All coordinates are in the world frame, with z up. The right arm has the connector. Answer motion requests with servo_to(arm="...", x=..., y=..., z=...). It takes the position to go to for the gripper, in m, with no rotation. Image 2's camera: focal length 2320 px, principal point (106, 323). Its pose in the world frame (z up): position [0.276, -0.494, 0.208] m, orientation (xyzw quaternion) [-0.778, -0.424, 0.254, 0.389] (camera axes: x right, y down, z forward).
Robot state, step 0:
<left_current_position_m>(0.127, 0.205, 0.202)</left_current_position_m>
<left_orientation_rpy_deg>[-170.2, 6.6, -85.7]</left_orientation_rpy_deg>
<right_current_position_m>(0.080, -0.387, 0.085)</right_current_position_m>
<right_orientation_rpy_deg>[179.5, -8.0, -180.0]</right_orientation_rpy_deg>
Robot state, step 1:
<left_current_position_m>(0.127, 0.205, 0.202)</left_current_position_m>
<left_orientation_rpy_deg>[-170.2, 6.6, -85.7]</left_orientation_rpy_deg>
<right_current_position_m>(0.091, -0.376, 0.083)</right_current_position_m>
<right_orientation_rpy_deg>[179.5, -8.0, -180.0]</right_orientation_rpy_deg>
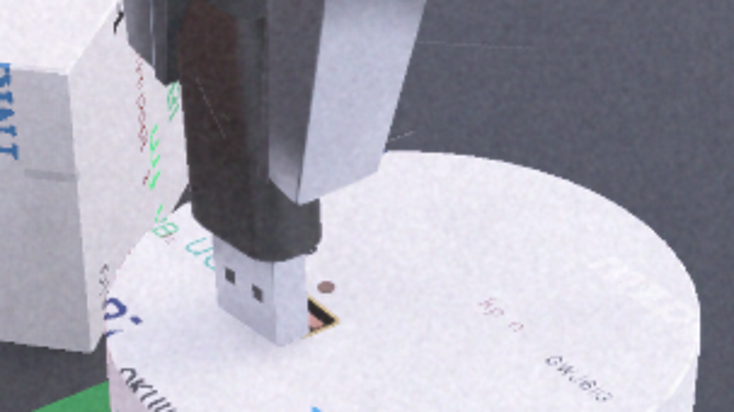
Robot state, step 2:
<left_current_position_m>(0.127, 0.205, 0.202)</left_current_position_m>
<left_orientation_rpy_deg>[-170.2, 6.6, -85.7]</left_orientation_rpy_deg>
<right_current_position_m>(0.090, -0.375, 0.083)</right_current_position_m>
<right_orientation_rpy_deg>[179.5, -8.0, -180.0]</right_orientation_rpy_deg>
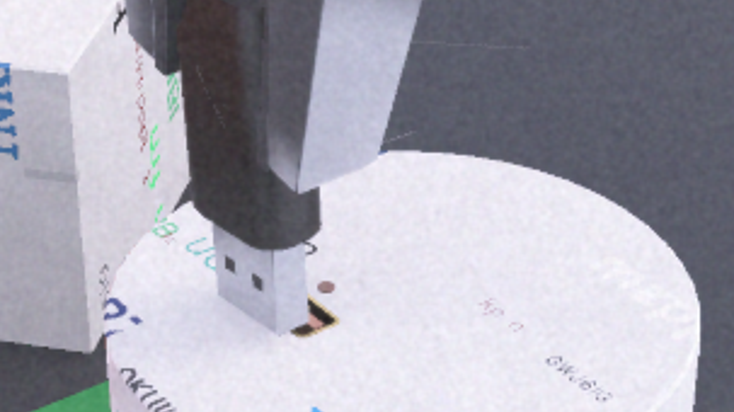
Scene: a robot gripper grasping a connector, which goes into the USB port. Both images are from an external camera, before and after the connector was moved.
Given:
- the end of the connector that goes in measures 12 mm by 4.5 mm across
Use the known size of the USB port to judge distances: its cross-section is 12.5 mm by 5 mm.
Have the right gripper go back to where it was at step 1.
servo_to(arm="right", x=0.091, y=-0.376, z=0.083)

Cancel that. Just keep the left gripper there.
servo_to(arm="left", x=0.127, y=0.205, z=0.202)

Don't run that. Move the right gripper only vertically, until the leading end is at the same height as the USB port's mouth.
servo_to(arm="right", x=0.090, y=-0.375, z=0.083)
